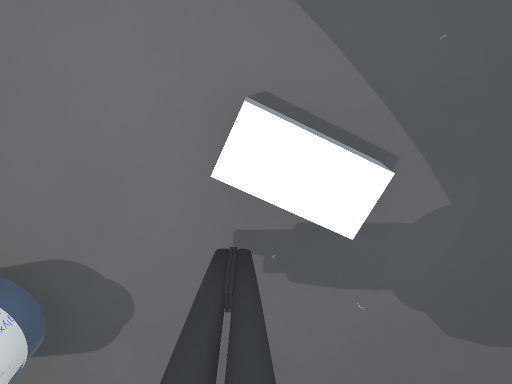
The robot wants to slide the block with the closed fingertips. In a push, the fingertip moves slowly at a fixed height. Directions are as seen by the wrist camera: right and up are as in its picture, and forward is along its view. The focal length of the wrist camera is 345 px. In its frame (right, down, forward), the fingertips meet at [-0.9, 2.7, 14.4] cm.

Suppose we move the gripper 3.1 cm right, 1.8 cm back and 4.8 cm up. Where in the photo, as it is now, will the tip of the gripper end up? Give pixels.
[314, 133]

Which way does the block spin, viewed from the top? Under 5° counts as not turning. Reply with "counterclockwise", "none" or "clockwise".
clockwise

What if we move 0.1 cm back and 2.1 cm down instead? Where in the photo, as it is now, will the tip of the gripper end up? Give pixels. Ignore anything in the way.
[233, 306]

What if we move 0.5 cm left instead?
[220, 256]
